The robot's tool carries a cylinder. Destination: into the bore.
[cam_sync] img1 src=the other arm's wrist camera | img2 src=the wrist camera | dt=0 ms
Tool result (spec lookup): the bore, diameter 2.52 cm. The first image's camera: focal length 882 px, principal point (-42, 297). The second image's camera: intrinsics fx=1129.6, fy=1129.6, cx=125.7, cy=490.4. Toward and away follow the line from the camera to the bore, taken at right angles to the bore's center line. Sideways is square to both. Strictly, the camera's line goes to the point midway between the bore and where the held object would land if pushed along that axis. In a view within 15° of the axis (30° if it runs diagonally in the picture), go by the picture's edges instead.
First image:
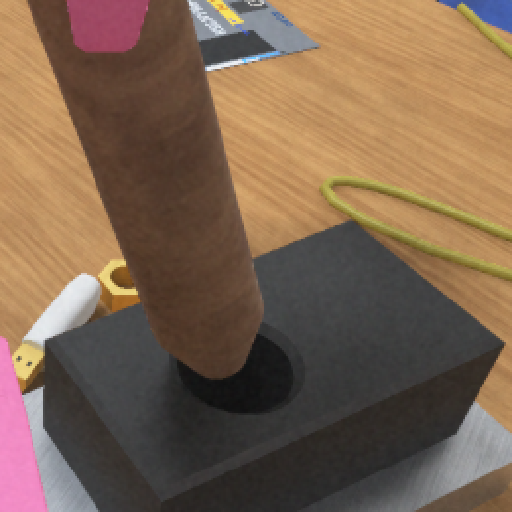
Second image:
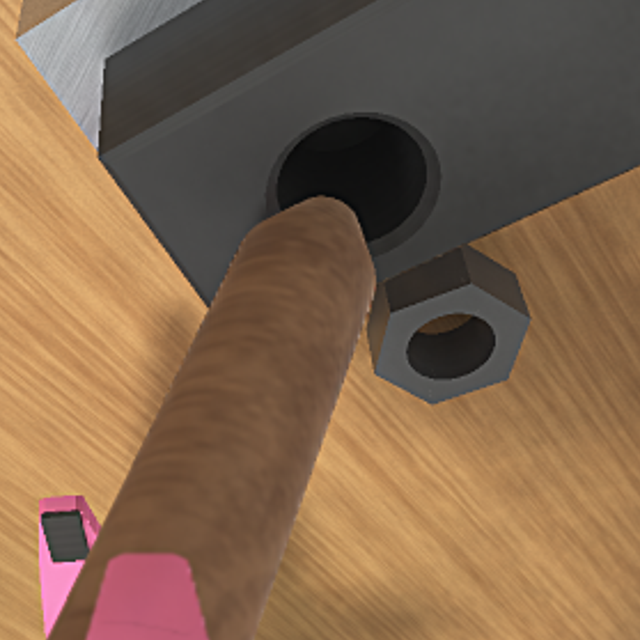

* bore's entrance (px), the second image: (352, 191)
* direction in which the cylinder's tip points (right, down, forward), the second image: [0.35, -0.71, 0.61]
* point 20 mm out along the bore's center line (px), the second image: (366, 264)
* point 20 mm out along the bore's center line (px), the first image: (251, 298)
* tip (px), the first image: (219, 357)
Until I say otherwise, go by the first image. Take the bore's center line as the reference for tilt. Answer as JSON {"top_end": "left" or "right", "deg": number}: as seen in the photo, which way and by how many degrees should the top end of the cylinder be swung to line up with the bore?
{"top_end": "right", "deg": 18}
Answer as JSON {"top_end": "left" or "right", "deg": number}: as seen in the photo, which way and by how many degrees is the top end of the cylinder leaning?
{"top_end": "left", "deg": 18}
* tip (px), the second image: (325, 226)
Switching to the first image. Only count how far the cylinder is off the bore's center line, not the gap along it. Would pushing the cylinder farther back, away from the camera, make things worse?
No
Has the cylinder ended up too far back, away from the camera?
No
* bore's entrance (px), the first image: (236, 362)
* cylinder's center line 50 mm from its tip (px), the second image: (240, 428)
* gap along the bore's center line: 5.2 mm
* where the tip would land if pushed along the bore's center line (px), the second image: (322, 208)
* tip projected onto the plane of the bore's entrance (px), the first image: (215, 372)
